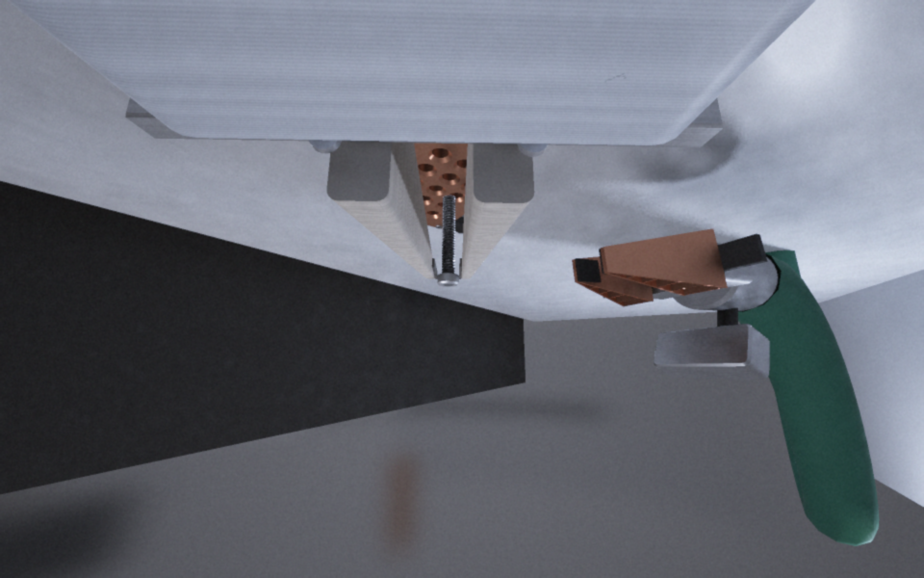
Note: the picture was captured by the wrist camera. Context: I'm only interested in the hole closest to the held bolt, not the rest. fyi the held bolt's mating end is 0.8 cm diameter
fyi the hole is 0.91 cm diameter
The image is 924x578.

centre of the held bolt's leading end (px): [449, 197]
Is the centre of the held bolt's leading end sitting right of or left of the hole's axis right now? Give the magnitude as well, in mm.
0.0 mm
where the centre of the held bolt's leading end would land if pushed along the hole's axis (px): [449, 179]
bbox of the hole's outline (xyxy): [442, 175, 456, 183]
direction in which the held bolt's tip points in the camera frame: [0.00, -0.98, 0.21]
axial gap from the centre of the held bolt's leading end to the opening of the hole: 12.3 mm
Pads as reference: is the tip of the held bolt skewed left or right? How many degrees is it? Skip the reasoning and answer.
0 degrees
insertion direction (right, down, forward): [0.00, -0.98, 0.21]
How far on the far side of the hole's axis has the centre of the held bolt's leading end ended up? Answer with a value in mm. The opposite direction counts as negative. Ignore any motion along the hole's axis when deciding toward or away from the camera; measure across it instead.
0.0
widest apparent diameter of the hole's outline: 15 px
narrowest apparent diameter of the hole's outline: 8 px
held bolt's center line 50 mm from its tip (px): [448, 277]
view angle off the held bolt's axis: 62 degrees
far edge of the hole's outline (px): [449, 183]
